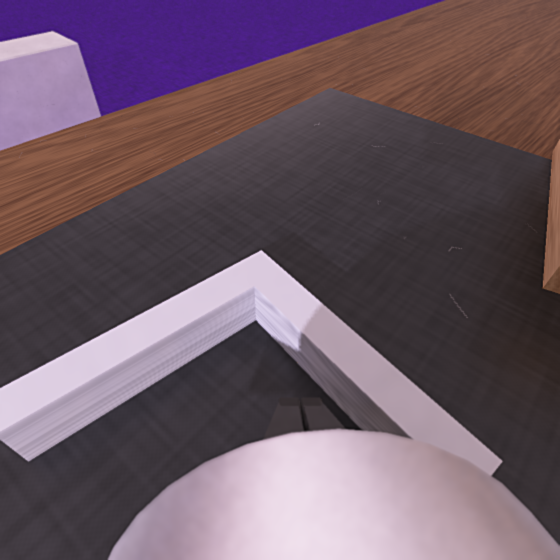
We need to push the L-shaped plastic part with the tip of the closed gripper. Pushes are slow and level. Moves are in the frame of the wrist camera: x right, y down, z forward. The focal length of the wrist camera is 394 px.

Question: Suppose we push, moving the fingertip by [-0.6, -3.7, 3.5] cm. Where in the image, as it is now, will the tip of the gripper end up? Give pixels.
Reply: [282, 304]

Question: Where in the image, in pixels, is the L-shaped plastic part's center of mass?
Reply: [248, 357]

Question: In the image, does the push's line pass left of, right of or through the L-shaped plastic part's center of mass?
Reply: Right of it

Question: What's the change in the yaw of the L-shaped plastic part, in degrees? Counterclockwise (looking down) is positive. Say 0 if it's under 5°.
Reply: 16
